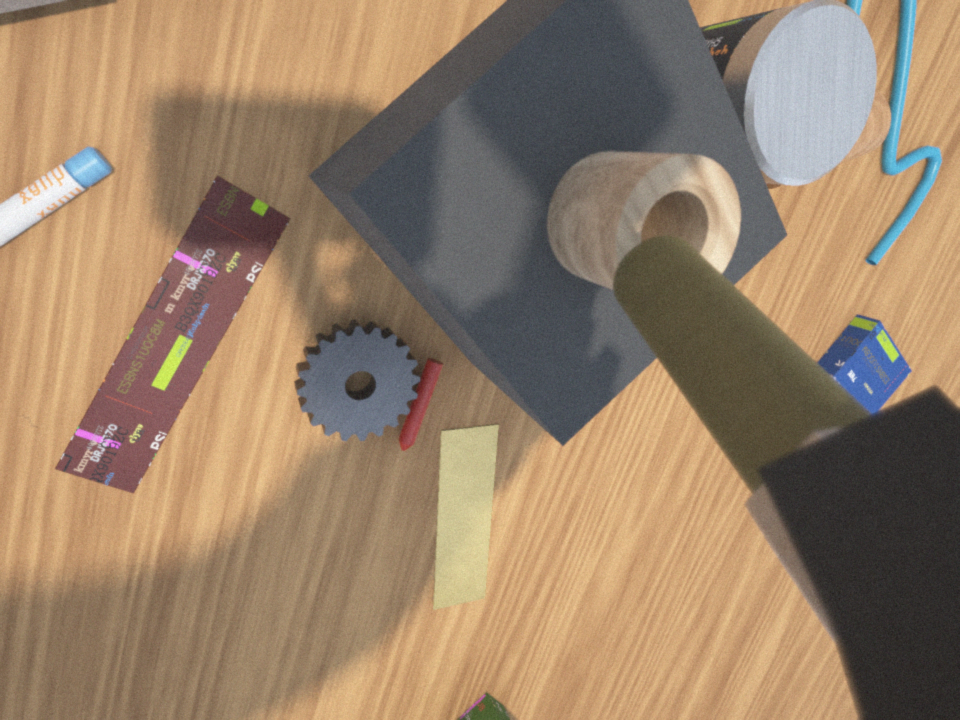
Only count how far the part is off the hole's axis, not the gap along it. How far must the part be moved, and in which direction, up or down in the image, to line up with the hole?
9.7 mm up
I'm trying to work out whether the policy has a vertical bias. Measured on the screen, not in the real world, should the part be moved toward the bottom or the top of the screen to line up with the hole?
Top
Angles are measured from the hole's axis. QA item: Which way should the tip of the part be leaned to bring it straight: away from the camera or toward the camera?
The tip should be leaned 8° toward the camera.
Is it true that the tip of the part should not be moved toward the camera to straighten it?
No
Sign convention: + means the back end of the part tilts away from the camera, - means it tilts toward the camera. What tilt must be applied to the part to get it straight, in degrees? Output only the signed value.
+8
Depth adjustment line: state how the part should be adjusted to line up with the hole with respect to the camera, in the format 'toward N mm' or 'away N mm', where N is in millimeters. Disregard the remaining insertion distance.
away 10.7 mm
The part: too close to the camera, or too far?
Too close
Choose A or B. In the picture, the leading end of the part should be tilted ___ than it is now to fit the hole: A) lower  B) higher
A
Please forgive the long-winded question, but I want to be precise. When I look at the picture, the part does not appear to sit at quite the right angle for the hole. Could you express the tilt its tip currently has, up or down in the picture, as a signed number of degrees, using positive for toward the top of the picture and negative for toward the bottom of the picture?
+17°
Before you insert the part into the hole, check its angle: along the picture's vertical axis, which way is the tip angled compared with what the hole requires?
Up
